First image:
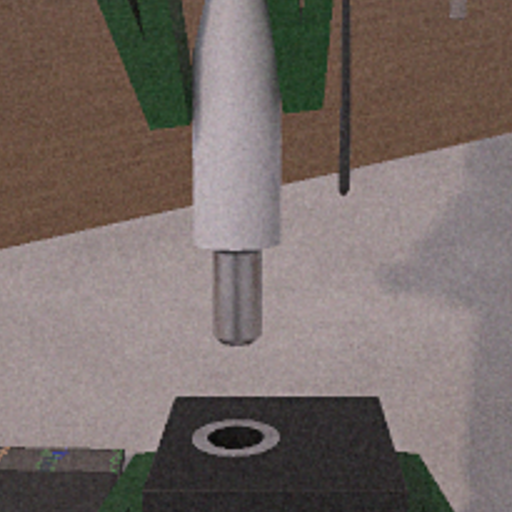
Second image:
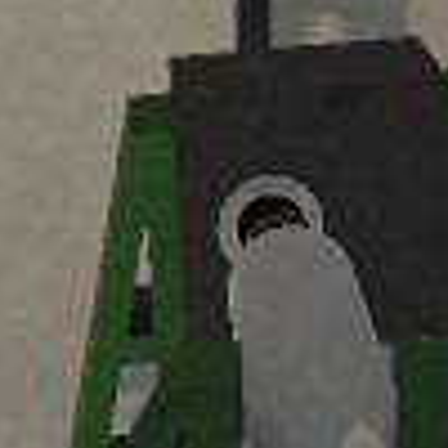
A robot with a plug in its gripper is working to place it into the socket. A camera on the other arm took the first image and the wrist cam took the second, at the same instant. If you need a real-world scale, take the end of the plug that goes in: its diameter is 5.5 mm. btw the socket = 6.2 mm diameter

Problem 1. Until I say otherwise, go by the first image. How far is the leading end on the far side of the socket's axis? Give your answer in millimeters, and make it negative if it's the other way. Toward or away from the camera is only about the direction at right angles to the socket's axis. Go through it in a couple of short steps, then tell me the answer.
The first image: leading end at [237, 341], socket at [235, 437]
The second image: leading end at [279, 238], socket at [270, 227]
Let g be the gap along the axis, d the offset away from the first image's camera, and s the offset to the right in the first image
s ≈ 0.2 mm
In the first image it looks 10.1 mm out along the axis: 0.92 g + 0.39 d = 10.1
In the second image it looks 1.0 mm out along the axis: 0.37 g - 0.93 d + 0.09 s = 1.0
Solving: g = 9.8 mm, d = 2.8 mm
Answer: 2.8
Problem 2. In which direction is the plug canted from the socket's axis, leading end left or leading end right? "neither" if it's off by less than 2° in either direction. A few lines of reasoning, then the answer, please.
Leading end at [237, 341]
30 mm back along its center line: [236, 71]
If it were straight, that would be at [236, 71]
The difference has a component of 0.5 px right
At about 9.09 px/mm, that's 0.5 / 9.09 = 0.1 mm
Its tail end leans asin(0.1 / 30) = 0° that way
Answer: neither
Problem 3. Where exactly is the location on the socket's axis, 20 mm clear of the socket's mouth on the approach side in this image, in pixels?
[235, 255]
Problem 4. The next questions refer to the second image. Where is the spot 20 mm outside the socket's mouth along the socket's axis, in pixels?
[292, 322]
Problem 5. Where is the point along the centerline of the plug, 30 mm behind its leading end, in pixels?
[319, 402]
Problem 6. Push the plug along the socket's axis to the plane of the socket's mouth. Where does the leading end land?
[269, 197]
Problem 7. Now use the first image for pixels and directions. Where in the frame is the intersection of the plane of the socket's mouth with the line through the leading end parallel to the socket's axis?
[237, 427]
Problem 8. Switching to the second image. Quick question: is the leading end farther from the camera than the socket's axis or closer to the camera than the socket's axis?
Closer
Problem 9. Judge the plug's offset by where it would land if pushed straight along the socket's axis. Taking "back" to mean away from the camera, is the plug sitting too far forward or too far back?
too far forward
